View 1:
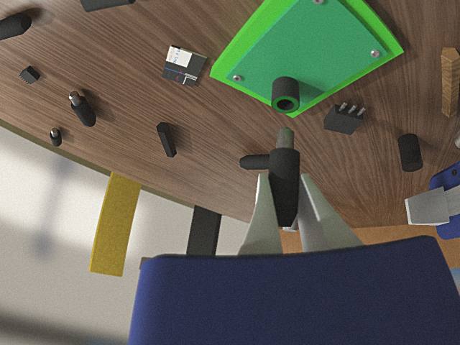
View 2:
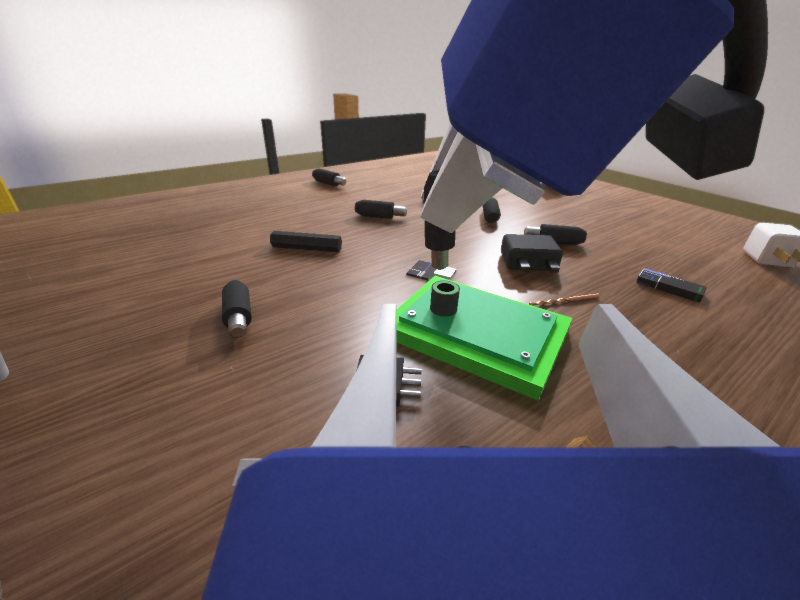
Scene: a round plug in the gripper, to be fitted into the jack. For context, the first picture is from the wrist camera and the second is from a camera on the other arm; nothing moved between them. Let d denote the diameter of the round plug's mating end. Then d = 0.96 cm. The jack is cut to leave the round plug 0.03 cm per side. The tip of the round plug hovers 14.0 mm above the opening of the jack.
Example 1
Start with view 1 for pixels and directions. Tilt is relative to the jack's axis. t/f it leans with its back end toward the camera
false

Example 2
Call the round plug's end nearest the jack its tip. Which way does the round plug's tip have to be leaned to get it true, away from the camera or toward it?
Away

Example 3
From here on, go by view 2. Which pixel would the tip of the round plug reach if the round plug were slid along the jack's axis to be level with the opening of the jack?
(437, 288)

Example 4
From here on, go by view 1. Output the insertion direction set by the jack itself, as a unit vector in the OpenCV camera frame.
[0.15, -0.92, 0.35]

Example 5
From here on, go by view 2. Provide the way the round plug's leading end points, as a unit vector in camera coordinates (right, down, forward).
[0.05, 0.83, 0.56]

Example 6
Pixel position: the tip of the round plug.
(439, 266)

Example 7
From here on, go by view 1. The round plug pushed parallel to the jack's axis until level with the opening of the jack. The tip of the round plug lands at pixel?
(286, 110)

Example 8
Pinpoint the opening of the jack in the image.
(285, 104)

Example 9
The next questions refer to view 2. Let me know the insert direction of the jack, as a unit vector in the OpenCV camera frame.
[-0.03, 0.84, 0.54]

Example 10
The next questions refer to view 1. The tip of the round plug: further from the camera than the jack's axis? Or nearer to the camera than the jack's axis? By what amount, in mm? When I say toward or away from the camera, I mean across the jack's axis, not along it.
further, 4.8 mm

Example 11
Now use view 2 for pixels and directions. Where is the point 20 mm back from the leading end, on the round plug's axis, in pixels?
(440, 234)

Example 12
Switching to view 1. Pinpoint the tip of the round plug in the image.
(285, 130)

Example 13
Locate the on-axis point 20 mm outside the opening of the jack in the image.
(284, 134)

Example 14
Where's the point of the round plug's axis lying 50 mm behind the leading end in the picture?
(280, 222)

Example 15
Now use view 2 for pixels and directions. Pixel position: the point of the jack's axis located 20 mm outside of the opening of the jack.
(448, 256)

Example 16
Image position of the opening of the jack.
(445, 287)

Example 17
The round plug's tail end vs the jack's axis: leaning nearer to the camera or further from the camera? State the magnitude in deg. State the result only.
nearer, 1.9°

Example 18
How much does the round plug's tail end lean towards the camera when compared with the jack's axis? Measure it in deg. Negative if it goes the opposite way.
1.9
